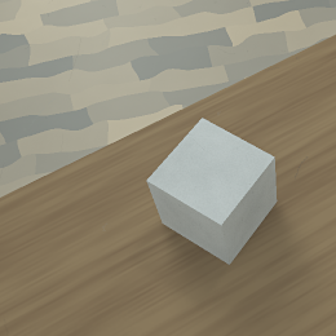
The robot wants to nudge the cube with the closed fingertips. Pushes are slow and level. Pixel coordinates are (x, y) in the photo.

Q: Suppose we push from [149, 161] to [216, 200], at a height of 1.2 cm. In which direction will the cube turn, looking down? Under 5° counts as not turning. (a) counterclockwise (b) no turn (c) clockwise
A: b

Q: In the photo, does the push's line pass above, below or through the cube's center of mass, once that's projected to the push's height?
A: Through it

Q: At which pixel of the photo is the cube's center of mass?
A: [216, 191]

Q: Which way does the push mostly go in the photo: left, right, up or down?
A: right
